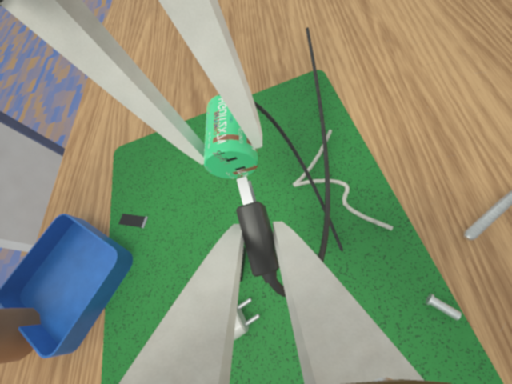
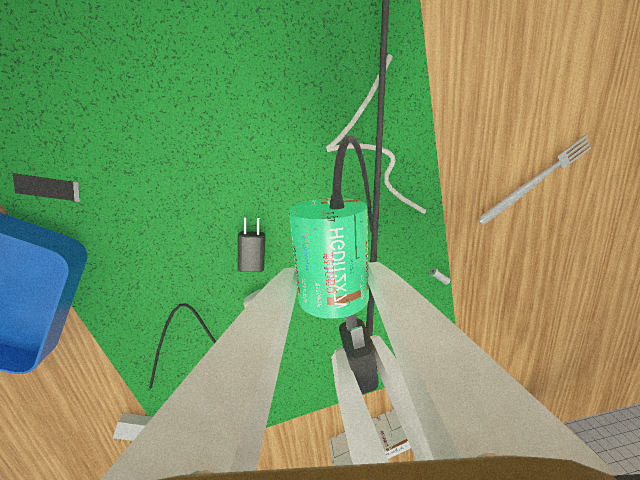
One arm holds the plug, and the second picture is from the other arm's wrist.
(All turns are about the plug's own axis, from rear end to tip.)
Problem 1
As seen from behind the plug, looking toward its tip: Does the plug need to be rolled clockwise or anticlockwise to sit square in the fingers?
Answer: Clockwise
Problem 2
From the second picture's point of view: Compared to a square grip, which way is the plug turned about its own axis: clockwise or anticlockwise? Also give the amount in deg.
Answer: Clockwise, 10 degrees
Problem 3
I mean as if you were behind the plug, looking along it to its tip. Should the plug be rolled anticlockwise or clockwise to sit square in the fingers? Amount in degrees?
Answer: Clockwise, 10 degrees
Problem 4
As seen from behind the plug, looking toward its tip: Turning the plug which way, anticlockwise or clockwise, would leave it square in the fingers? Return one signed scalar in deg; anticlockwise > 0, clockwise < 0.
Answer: -10
